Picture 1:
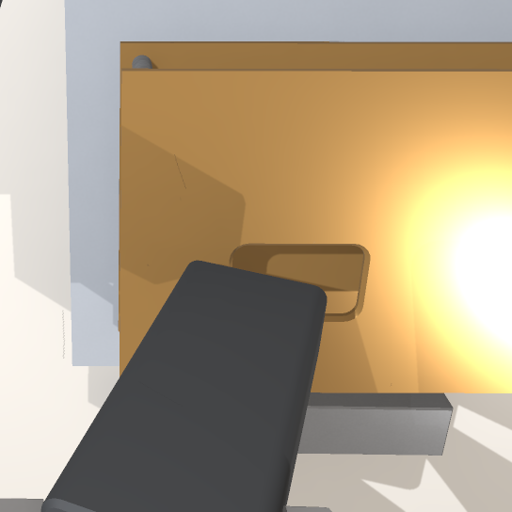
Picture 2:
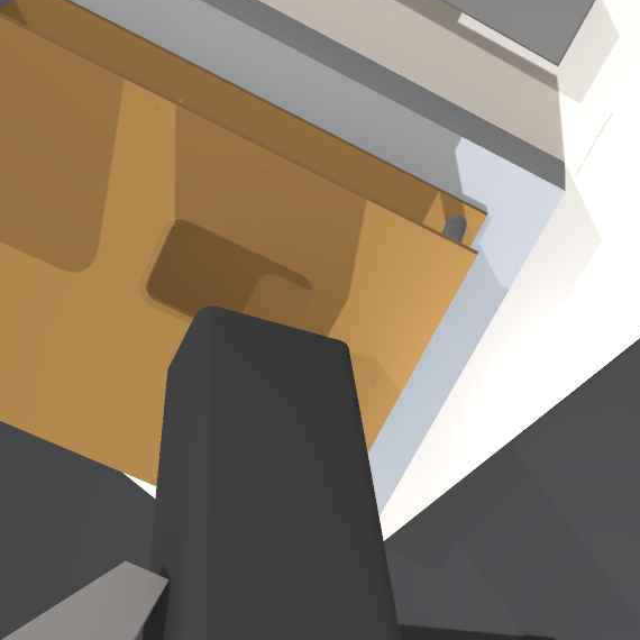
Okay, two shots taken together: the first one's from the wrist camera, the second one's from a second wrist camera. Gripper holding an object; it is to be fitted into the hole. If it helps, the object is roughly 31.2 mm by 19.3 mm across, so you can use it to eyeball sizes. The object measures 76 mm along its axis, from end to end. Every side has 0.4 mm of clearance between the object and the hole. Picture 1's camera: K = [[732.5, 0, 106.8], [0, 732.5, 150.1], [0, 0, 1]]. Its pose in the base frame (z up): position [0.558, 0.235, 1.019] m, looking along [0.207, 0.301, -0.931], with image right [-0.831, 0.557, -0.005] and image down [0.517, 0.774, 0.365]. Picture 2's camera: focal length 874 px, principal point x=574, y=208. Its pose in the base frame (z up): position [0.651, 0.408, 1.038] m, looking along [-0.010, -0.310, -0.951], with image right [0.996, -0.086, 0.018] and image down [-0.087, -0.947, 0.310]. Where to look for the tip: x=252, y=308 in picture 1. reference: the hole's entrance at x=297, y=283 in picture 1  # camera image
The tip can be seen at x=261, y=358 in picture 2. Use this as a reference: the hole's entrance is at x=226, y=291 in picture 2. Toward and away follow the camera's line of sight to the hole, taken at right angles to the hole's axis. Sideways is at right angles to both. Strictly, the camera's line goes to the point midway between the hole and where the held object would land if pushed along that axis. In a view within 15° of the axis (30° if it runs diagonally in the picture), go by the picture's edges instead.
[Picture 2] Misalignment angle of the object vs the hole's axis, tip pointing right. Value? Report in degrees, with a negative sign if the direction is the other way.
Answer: -21
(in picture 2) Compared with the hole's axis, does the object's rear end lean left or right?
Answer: right
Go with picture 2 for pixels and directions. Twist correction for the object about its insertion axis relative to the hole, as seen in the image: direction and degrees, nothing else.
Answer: counterclockwise 2°
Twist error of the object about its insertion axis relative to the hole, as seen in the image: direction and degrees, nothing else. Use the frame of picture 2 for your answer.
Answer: clockwise 2°
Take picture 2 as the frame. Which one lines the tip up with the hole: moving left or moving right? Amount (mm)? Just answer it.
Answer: left, 14.0 mm
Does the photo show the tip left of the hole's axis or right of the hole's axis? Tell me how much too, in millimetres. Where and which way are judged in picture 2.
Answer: right, 14.0 mm
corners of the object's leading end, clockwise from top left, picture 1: x=191, y=260, x=325, y=289, x=313, y=358, x=185, y=326
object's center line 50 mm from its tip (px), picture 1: x=192, y=460
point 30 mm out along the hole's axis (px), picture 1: x=331, y=361
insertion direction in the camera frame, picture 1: [0.00, -0.37, 0.93]
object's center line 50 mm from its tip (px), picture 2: x=270, y=559
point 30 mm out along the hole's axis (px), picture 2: x=167, y=357
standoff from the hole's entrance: 14.4 mm
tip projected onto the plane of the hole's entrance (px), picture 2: x=282, y=327
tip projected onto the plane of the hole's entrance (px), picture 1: x=241, y=275
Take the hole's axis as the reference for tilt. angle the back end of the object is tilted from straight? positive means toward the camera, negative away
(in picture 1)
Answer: +10°
